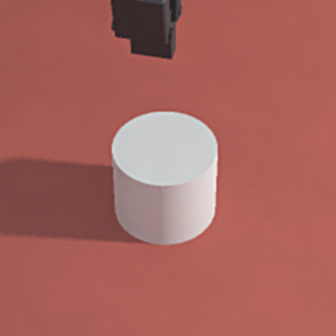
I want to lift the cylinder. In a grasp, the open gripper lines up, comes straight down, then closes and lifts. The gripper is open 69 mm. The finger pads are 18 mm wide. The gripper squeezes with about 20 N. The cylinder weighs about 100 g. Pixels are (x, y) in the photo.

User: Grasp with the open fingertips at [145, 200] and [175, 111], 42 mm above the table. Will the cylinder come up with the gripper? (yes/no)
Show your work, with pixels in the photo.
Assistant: Way in: clear.
The fingers overlap it by 5 mm from their tips.
Width at the pads: 55 mm
Once gripped, the pads press on it head-on.
Weight: about 100 g
Center of mass: [164, 177], 2 mm horizontally from the middle of where it's gripped
The pads can hold that.
Answer: yes
